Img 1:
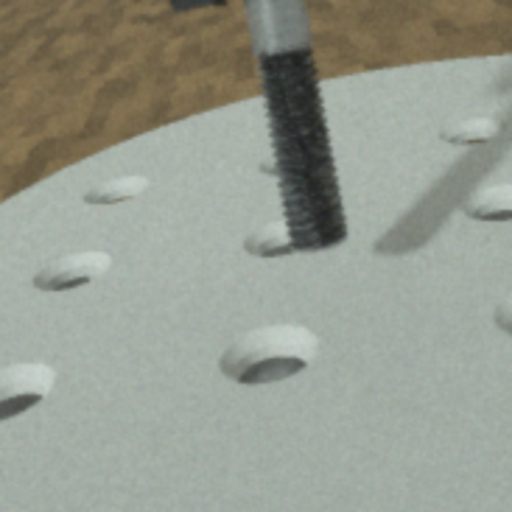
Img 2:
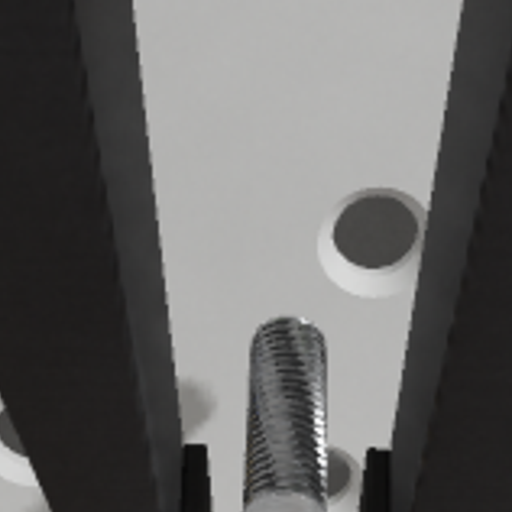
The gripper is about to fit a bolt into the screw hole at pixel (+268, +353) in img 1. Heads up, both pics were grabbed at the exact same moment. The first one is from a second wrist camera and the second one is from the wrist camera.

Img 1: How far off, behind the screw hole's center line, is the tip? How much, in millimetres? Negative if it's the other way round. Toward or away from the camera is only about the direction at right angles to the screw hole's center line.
8.7
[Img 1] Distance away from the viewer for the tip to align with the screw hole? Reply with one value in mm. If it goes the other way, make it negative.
-8.7
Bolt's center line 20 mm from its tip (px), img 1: (296, 120)
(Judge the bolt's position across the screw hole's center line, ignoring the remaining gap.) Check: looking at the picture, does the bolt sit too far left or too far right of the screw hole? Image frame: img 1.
Too far right
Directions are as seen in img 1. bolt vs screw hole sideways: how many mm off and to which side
11.2 mm, right
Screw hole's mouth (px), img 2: (376, 243)
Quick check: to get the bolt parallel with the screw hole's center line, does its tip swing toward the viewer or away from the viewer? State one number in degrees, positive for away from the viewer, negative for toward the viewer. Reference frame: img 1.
8
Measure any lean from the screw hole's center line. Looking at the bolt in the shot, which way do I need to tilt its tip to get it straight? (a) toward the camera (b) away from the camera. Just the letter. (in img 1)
b
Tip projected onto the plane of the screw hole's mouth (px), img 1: (333, 309)
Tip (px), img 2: (288, 345)
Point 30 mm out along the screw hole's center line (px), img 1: (228, 169)
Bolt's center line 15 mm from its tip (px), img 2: (286, 423)
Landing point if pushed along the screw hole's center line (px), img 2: (287, 300)
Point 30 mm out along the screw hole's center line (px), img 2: (391, 365)
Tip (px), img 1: (319, 242)
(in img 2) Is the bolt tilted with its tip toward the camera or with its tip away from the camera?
It's tilted 8° with its tip toward the camera.
